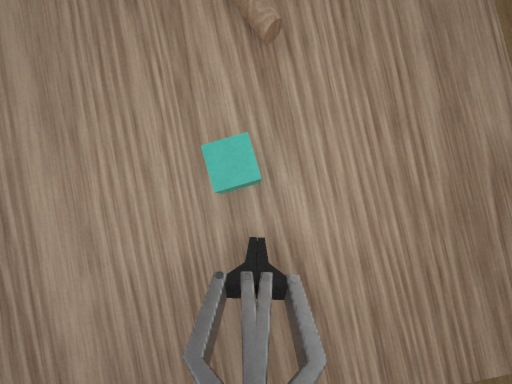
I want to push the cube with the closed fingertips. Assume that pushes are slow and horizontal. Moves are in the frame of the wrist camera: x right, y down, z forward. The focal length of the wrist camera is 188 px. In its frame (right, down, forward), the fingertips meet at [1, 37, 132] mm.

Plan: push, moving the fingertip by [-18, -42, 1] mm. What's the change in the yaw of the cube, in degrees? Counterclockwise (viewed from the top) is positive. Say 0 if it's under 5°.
-18

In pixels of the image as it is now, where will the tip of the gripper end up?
[230, 184]

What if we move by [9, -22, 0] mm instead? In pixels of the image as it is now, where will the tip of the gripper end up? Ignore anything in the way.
[269, 213]

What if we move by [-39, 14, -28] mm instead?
[187, 283]
